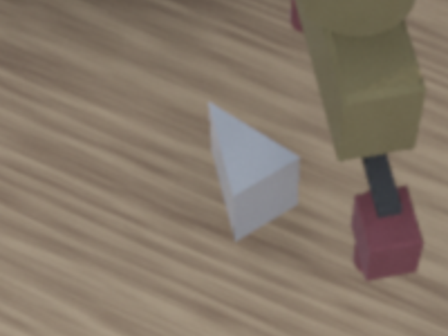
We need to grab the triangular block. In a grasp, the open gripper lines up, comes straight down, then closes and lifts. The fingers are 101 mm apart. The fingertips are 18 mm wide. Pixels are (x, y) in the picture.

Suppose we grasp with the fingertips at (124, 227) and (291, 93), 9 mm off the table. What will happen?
It's held firmly, and lifts cleanly.
